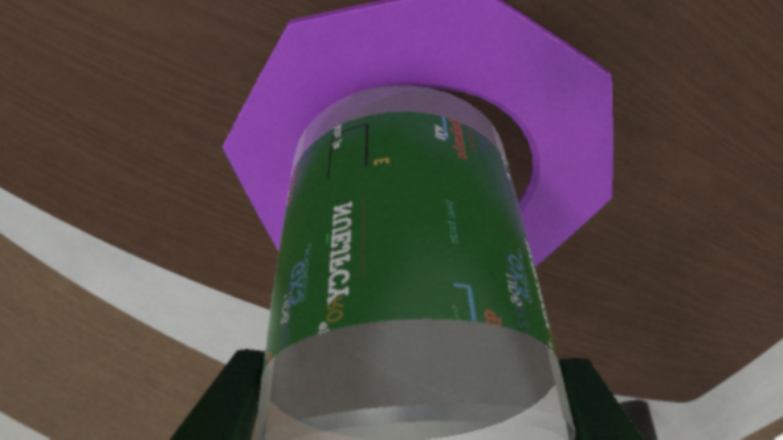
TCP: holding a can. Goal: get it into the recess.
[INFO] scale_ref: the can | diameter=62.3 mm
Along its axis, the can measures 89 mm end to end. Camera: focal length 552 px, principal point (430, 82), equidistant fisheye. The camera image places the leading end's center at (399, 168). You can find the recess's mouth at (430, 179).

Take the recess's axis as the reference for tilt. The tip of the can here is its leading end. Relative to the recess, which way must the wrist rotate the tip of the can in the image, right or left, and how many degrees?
Right, 3 degrees

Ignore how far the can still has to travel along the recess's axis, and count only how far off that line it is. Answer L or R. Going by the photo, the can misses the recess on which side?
L

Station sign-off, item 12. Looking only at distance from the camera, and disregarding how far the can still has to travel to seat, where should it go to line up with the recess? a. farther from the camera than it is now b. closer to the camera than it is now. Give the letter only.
a

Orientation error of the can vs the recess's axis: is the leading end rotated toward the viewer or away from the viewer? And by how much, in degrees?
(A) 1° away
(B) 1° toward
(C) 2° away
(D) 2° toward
D
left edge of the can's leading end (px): (302, 171)
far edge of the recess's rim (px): (429, 247)
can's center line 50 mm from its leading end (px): (406, 311)
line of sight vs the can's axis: 43°
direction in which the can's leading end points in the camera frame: [-0.07, -0.55, 0.83]
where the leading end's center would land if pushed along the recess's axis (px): (400, 159)
